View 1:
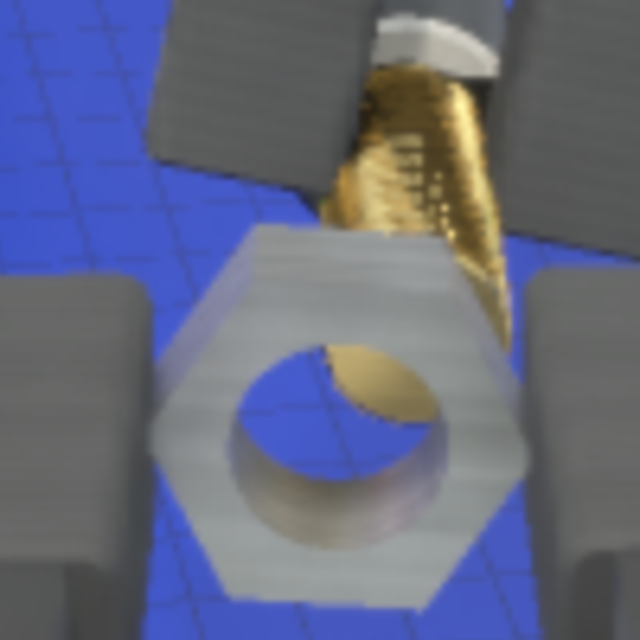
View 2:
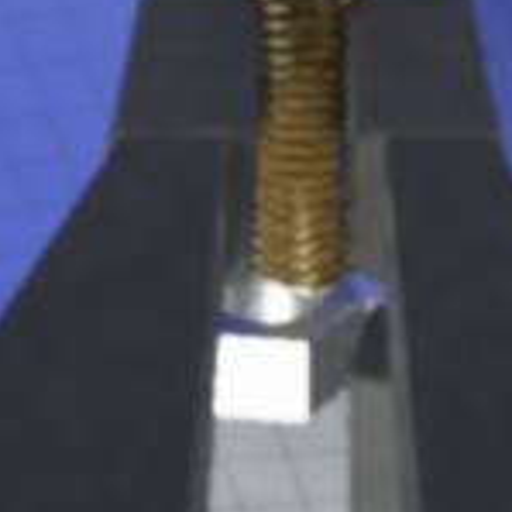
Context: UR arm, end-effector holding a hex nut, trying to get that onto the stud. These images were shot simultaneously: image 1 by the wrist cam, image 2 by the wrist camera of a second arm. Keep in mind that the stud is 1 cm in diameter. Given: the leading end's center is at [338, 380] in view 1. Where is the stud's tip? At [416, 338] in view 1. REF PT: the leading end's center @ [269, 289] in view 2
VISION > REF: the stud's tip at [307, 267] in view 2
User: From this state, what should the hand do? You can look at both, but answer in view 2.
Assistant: Move the hex nut 3.7 mm right and 1.7 mm closer to the camera. Then guide it straight on.
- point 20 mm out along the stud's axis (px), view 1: [427, 500]
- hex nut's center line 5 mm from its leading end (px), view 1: [338, 419]
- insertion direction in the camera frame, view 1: [-0.03, -0.26, 0.96]
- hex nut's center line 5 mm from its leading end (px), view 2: [269, 334]
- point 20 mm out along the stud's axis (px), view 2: [309, 445]
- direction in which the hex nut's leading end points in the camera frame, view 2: [-0.01, -0.94, -0.34]
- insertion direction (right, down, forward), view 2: [-0.01, -0.94, -0.34]
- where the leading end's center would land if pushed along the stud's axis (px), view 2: [268, 258]
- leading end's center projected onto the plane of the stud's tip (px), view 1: [337, 354]
